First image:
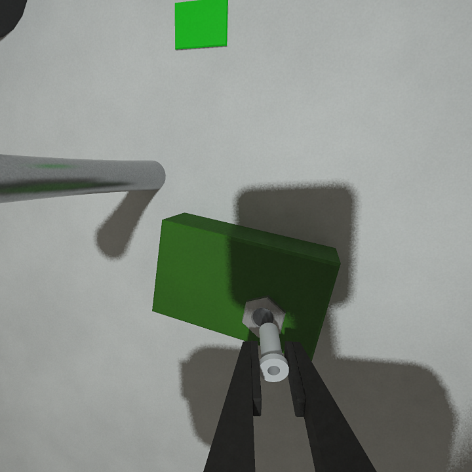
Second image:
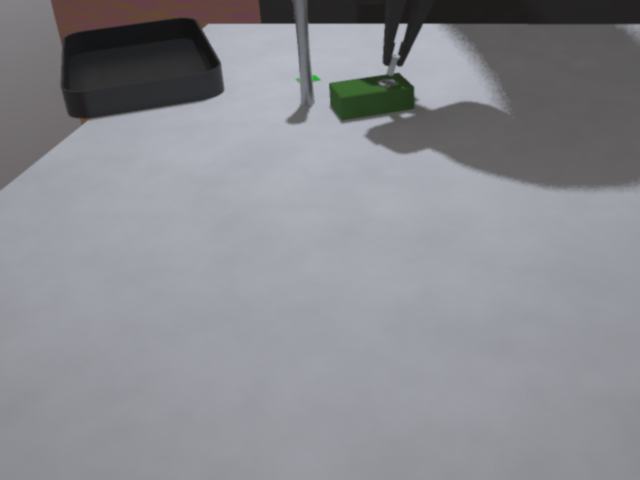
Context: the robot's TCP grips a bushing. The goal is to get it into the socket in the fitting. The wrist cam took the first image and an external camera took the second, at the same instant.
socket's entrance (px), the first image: [262, 318]
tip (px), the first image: [268, 330]
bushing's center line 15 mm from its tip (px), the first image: [272, 363]
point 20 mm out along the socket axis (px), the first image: [252, 350]
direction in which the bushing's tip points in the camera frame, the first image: [0.02, -0.35, 0.94]
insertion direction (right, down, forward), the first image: [0.25, -0.21, 0.94]
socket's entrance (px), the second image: [386, 81]
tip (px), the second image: [389, 74]
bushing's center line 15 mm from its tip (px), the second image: [394, 58]
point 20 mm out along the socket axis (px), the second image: [386, 60]
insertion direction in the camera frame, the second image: [0.07, 0.85, 0.53]
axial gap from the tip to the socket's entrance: 7 mm
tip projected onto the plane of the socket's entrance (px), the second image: [390, 81]
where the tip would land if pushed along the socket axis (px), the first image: [271, 320]

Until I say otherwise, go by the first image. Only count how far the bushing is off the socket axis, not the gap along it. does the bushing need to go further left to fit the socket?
yes

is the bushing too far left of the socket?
no

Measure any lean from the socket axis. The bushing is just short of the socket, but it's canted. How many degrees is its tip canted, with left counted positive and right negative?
+15°

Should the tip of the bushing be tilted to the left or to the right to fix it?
The tip should be tilted to the right.

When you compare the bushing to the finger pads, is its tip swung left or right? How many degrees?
0 deg

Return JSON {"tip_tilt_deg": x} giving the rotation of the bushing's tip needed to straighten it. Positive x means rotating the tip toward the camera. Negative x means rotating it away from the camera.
{"tip_tilt_deg": -4}

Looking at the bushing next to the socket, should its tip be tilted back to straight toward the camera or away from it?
Its tip should be tilted back away from the camera.
